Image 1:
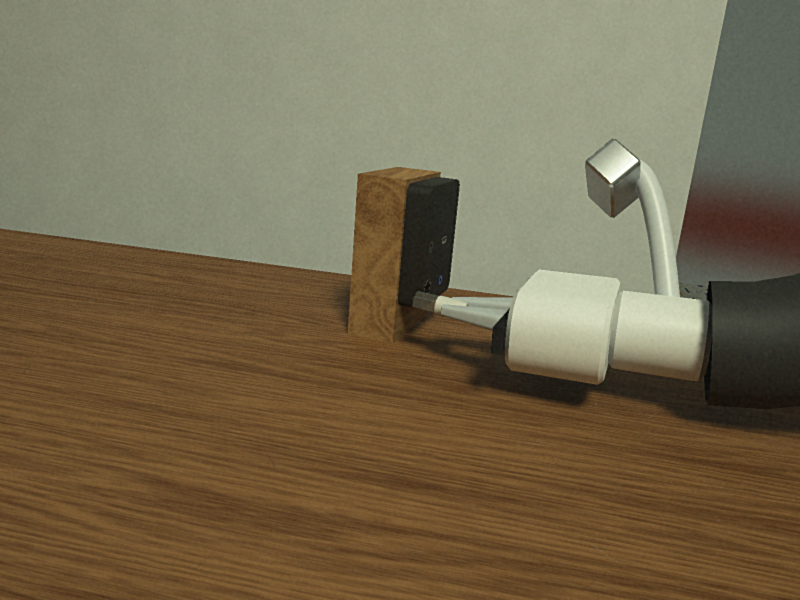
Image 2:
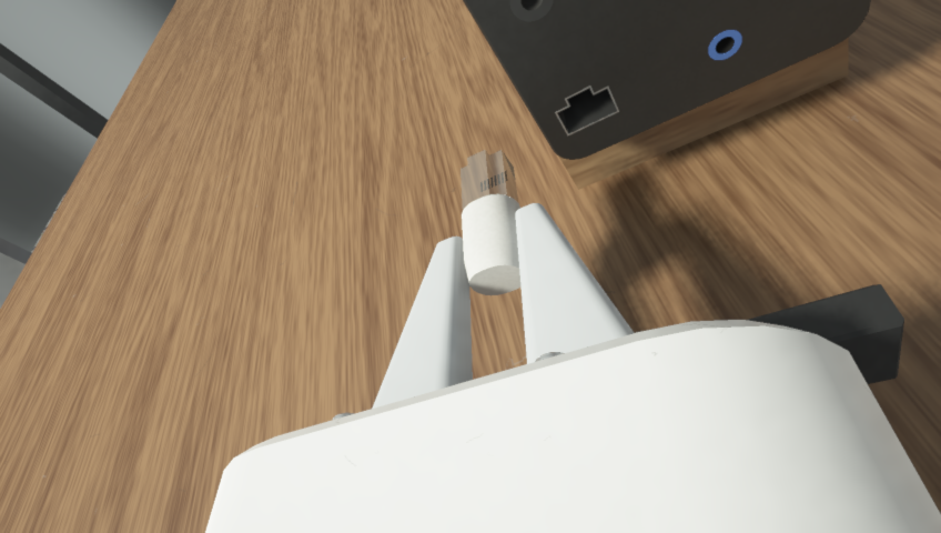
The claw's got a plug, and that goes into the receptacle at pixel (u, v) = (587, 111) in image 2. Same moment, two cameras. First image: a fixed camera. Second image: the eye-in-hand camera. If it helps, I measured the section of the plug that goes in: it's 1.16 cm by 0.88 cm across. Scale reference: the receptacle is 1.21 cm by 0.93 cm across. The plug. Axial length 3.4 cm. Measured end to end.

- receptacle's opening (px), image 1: [426, 289]
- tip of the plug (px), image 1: [415, 299]
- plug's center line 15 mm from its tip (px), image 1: [437, 305]
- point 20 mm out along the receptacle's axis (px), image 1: [454, 294]
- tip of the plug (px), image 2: [486, 167]
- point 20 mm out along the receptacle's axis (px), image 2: [604, 170]
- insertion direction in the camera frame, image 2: [-0.03, -0.79, 0.62]
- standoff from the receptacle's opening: 2 mm
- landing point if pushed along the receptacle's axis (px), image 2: [486, 162]
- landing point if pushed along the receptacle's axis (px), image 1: [413, 299]
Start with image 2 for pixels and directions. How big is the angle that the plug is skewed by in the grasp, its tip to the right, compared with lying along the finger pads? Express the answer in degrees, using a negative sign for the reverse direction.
1
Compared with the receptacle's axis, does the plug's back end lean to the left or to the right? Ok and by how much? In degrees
0 degrees
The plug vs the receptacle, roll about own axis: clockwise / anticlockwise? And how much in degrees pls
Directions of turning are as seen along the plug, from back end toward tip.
clockwise, 1 degree
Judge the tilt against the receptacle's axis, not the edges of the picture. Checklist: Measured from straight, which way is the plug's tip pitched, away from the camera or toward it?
The tip is pitched 3° toward the camera.
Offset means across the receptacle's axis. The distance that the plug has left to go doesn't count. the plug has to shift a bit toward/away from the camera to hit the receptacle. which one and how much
toward, 9 mm
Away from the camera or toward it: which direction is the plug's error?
Away from the camera.
